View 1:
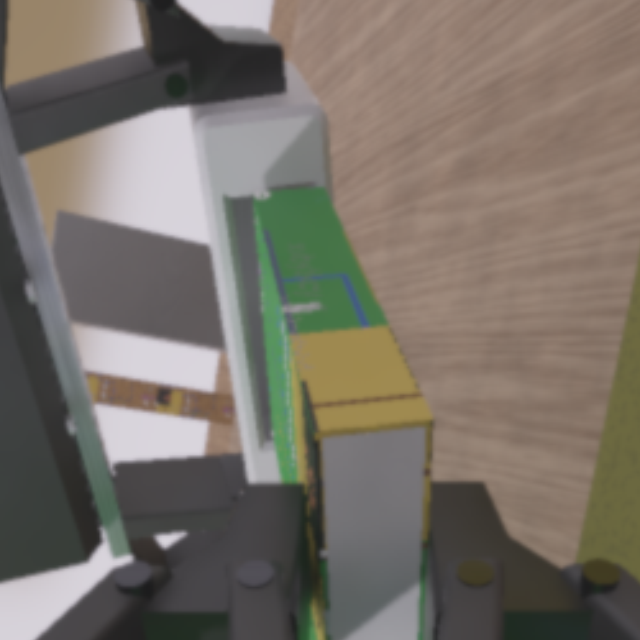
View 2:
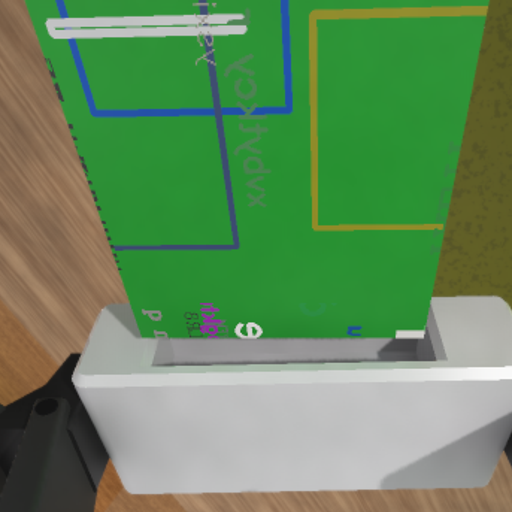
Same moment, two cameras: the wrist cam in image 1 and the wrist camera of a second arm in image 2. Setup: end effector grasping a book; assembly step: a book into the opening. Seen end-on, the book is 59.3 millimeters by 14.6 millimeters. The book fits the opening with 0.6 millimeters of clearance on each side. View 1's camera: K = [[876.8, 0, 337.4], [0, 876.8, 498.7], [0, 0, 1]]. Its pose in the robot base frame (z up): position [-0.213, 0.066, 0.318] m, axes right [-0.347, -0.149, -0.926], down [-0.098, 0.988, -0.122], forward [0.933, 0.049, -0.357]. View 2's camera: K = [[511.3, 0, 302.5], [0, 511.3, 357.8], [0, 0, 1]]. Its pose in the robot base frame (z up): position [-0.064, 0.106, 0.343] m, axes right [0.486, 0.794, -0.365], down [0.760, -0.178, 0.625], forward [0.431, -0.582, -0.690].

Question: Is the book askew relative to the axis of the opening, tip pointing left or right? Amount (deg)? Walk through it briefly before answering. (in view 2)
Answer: Tip at (283, 315)
50 mm back along its center line: (264, 63)
If it were straight, that would be at (268, 61)
The difference has a component of 3.9 px left
At about 6.63 px/mm, that's 3.9 / 6.63 = 0.6 mm
Its tail end leans asin(0.6 / 50) = 1° that way, so its tip points right
Final answer: Right, 1 degree
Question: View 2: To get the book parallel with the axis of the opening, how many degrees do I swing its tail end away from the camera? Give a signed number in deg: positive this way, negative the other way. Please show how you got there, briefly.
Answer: If it were straight, the book would be seen about 50° from end-on
It's seen about 49° from end-on
Its tail end leans 50 - 49 = 1° towards the camera, so its tip points away from the camera
Final answer: +1
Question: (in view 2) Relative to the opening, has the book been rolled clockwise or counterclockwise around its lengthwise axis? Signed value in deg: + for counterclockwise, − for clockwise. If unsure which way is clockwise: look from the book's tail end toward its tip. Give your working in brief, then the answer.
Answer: Across its tip, its midline runs from (150, 315) to (418, 315)
Matched to the opening, that would run from (149, 319) to (418, 311)
So it's rolled about 2° clockwise
Final answer: -2
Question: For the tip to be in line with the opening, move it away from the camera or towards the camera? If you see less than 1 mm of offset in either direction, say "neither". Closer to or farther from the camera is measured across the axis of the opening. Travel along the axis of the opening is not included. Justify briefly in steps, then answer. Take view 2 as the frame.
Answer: View 2: tip at (283, 315), opening at (293, 332)
View 1: tip at (296, 324), opening at (285, 329)
Let g be the gap along the axis, d the offset away from view 2's camera, and s the offset to the right in view 2
s ≈ -2.1 mm
In view 2 it looks 3.8 mm out along the axis: 0.75 g + 0.67 d + 0.01 s = 3.8
In view 1 it looks 2.8 mm across the axis (right is positive): 0.99 d - 0.11 s = 2.8
Solving: g = 2.8 mm, d = 2.6 mm
Final answer: Towards
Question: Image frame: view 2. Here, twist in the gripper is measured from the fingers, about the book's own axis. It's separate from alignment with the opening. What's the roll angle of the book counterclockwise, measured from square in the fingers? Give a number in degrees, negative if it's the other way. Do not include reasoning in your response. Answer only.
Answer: 0
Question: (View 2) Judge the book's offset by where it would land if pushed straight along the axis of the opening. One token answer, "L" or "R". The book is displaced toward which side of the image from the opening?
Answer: L
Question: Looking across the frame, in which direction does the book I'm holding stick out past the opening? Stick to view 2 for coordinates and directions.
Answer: To the left.
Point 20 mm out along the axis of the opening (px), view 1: (297, 372)
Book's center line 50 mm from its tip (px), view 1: (330, 446)
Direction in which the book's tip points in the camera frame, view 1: [-0.16, -0.59, 0.79]
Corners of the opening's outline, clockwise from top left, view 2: (163, 312), (424, 307), (438, 355), (149, 360)
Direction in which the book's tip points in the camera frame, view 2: [0.03, 0.70, 0.72]
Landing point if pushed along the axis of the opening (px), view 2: (283, 325)
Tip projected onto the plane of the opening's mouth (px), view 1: (295, 319)
